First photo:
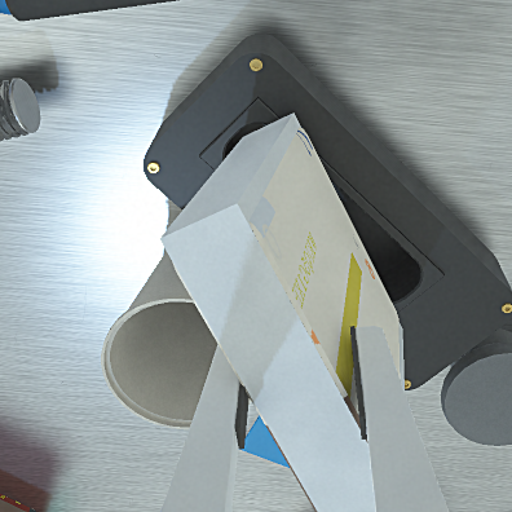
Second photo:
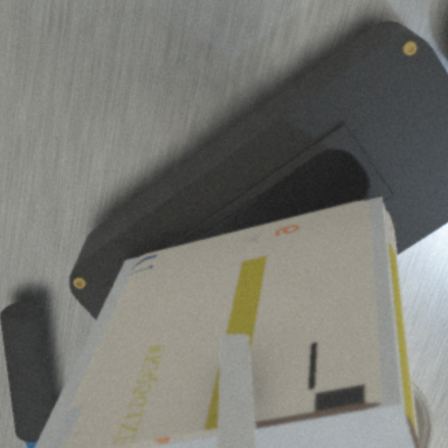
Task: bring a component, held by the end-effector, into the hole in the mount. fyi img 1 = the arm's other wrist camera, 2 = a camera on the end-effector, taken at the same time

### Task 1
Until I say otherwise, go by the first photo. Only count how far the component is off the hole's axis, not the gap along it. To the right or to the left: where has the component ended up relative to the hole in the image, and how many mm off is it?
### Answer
To the left, 0.7 mm

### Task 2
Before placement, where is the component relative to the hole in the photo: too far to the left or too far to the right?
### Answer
It's too far to the left.

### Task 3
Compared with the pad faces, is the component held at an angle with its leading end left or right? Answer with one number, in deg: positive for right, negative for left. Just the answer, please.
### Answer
6

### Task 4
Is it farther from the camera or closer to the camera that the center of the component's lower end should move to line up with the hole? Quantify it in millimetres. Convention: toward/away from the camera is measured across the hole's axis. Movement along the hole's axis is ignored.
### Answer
Closer, 3.1 mm

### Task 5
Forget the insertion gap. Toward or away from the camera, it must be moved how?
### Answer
Toward the camera

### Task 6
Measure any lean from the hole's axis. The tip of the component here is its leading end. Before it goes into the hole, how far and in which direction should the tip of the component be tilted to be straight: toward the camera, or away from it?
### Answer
7° toward the camera

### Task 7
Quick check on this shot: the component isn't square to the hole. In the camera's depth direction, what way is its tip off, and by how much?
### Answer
Away from the camera, 7°

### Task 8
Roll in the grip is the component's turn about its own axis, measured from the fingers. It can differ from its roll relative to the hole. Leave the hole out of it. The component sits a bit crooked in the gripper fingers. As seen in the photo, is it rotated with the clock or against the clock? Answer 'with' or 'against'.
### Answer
against

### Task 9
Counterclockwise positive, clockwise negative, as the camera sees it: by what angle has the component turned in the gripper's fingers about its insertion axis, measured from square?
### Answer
21°

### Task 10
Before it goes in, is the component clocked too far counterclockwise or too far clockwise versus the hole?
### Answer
clockwise

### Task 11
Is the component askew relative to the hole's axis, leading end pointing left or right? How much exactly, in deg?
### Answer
Right, 6°

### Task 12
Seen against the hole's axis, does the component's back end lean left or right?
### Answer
Left

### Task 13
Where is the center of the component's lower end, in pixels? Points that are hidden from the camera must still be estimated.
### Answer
(326, 237)

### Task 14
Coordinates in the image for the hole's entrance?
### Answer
(326, 218)

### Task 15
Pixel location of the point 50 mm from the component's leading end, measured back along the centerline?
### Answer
(310, 302)

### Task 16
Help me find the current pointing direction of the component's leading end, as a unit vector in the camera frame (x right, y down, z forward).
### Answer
[0.12, -0.32, 0.94]

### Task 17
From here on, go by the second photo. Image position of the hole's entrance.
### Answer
(248, 242)

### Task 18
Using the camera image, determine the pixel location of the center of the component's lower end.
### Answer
(258, 255)

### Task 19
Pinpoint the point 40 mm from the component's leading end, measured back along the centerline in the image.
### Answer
(244, 328)

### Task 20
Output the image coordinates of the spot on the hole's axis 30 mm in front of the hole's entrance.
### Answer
(250, 284)

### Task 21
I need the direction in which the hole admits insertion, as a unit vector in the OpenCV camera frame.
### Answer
[0.00, -0.42, 0.91]

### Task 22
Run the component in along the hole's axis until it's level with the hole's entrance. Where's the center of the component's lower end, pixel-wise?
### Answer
(257, 245)

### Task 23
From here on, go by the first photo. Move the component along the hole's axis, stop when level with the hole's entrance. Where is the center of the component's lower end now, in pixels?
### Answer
(325, 226)
